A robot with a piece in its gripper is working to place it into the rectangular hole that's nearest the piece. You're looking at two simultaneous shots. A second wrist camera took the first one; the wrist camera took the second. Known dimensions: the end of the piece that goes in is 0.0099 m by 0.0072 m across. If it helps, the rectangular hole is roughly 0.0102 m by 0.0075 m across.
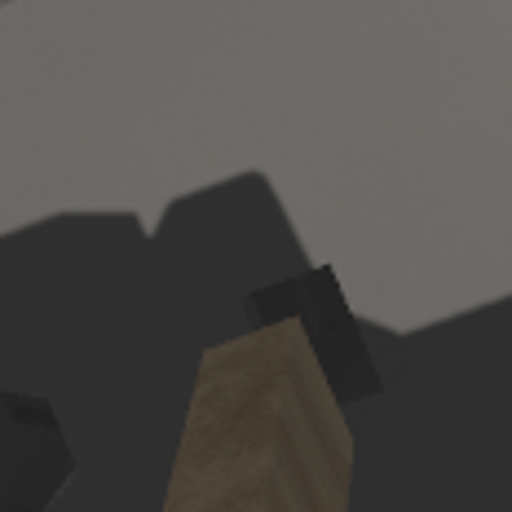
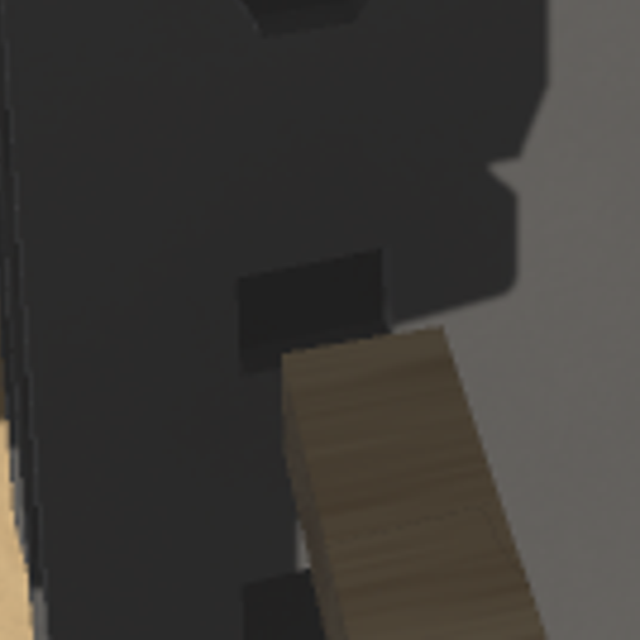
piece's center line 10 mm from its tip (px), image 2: [394, 499]
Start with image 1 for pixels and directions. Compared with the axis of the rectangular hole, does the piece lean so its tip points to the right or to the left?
left
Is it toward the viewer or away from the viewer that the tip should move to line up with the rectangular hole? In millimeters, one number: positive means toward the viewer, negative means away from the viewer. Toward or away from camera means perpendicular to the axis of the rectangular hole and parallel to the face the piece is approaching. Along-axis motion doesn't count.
0
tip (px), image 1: [279, 395]
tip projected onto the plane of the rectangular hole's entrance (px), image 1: [296, 337]
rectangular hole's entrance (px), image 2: [316, 311]
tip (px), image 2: [362, 385]
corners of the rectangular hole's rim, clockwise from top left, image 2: [236, 278], [392, 246], [394, 343], [240, 376]
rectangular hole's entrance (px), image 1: [311, 343]
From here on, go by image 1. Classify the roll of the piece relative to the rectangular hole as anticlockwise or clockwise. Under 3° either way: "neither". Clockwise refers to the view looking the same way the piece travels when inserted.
neither
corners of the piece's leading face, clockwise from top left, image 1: [204, 349], [297, 313], [354, 440], [261, 475]
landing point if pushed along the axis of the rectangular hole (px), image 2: [328, 297]
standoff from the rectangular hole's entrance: 9 mm
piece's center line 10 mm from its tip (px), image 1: [265, 473]
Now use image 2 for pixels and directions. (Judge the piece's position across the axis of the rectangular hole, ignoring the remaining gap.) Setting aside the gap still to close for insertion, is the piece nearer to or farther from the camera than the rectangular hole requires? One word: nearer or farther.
nearer
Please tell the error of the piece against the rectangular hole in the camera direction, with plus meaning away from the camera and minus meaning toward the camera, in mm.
-1 mm
